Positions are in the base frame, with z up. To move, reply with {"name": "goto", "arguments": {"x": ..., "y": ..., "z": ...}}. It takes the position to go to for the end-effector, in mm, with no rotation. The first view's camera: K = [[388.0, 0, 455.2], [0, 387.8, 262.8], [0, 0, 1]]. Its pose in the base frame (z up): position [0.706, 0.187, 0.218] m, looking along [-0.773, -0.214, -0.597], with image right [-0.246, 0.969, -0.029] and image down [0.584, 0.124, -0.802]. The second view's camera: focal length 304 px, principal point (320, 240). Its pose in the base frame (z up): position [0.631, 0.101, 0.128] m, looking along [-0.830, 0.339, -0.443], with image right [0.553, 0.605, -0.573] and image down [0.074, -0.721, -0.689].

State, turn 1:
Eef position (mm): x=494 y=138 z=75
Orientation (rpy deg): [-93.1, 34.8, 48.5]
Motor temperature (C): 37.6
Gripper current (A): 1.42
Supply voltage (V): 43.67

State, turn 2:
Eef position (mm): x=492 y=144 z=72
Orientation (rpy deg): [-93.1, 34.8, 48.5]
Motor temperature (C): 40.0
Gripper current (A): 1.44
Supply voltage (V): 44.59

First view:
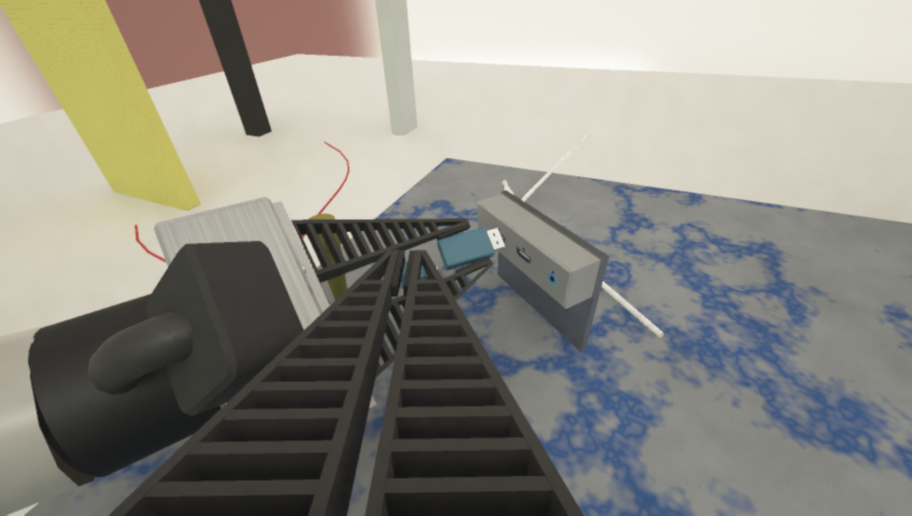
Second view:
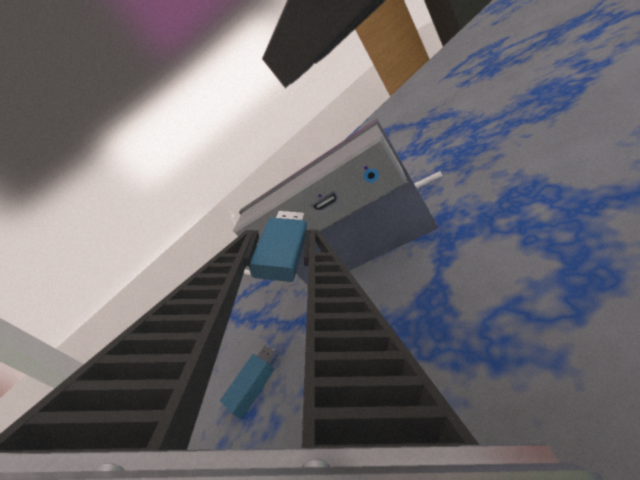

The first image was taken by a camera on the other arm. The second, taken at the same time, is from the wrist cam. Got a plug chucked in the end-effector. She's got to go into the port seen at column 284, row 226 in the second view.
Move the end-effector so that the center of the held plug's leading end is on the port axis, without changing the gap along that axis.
{"name": "goto", "arguments": {"x": 484, "y": 136, "z": 65}}
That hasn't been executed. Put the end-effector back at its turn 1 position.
{"name": "goto", "arguments": {"x": 494, "y": 138, "z": 75}}
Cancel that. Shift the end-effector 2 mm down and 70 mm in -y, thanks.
{"name": "goto", "arguments": {"x": 492, "y": 74, "z": 70}}
